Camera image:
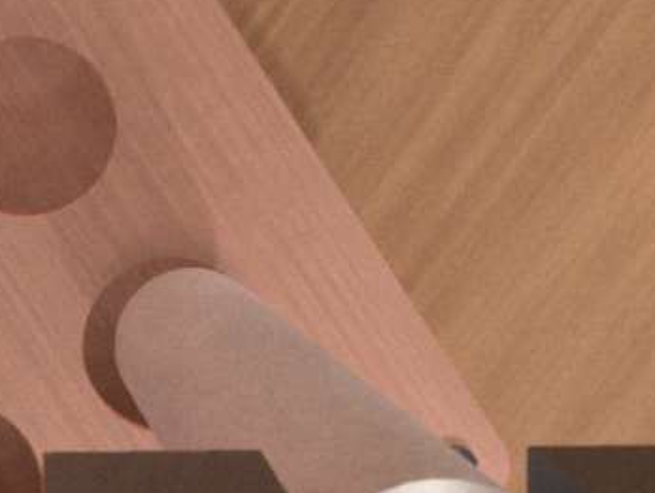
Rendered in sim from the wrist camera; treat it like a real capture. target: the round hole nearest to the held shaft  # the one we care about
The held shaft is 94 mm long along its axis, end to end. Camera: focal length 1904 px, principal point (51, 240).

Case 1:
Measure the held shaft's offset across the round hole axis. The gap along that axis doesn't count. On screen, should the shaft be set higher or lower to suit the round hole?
lower

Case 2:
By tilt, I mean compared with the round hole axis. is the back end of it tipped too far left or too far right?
right

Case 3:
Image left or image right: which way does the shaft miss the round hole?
Image right

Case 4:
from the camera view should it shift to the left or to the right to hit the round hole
to the left
